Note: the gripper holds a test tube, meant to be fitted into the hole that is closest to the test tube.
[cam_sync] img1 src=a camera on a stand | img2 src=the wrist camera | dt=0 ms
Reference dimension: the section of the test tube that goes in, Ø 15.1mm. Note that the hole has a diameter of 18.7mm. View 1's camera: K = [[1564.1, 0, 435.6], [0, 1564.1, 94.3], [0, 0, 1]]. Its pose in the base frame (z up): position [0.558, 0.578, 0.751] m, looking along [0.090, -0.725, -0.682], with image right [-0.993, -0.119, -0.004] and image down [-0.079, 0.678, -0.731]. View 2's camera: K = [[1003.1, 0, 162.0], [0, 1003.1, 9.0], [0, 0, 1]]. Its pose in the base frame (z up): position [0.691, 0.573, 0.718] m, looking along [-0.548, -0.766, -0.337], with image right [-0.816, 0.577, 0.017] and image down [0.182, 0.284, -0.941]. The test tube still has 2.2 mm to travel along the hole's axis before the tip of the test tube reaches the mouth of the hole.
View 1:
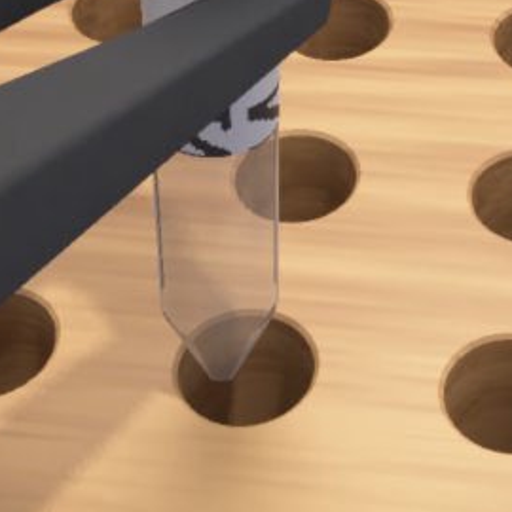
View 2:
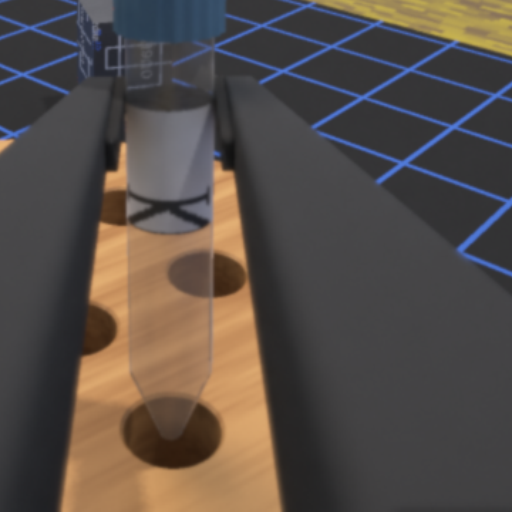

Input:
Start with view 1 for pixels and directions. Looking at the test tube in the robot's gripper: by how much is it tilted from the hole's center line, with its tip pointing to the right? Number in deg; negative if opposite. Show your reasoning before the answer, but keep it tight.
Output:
Tip at [221, 371]
30 mm back along its center line: [216, 202]
If it were straight, that would be at [197, 219]
The difference has a component of 21.4 px to the right
At about 8.3 px/mm, that's 21.4 / 8.3 = 2.6 mm
Its back end leans asin(2.6 / 30) = 5° that way, so its tip points to the left
So: -5
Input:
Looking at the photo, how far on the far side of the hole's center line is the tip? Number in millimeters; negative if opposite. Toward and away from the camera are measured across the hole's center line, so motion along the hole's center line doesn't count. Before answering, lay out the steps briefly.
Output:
View 1: tip at [221, 371], hole at [245, 366]
View 2: tip at [170, 433], hole at [172, 428]
Let g be the gap along the axis, d the offset away from view 1's camera, and s the offset to the right in view 1
s ≈ -3.3 mm
In view 1 it looks -0.1 mm out along the axis: 0.61 g + 0.79 d + 0.01 s = -0.1
In view 2 it looks -0.3 mm across the axis (right is positive): -0.83 d + 0.56 s = -0.3
Solving: g = 2.3 mm, d = -1.9 mm
So: -1.9
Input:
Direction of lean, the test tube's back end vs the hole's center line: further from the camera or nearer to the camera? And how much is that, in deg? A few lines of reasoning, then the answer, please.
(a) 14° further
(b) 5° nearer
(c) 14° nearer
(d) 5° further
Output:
Tip at [221, 371]
30 mm back along its center line: [216, 202]
If it were straight, that would be at [197, 219]
The difference has a component of 15.7 px further from the camera
At about 5.97 px/mm, that's 15.7 / 5.97 = 2.6 mm
Its back end leans asin(2.6 / 30) = 5° that way, so its tip points nearer to the camera
So: d
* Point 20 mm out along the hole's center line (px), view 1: [232, 270]
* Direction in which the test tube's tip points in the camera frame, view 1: [-0.06, 0.80, 0.60]
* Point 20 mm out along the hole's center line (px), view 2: [174, 340]
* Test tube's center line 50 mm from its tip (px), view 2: [170, 180]
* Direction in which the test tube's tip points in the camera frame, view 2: [0.00, 0.98, 0.22]
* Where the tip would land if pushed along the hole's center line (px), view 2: [170, 443]
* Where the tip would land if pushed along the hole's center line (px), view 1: [223, 381]
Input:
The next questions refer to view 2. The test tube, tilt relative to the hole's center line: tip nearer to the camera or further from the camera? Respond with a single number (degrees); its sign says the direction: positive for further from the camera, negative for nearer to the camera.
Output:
-7
